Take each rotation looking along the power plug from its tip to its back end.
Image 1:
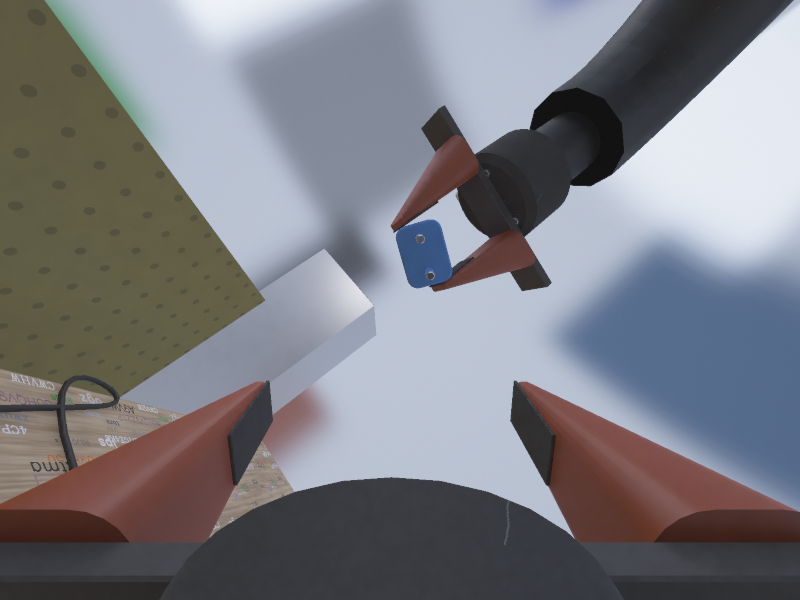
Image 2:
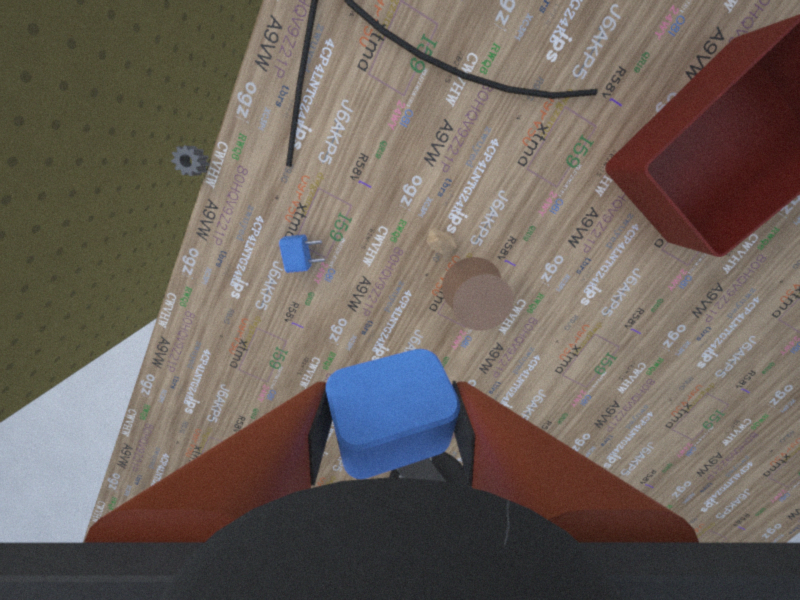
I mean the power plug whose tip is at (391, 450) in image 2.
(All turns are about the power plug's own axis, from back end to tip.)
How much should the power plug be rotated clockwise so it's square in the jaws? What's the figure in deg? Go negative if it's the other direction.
-18
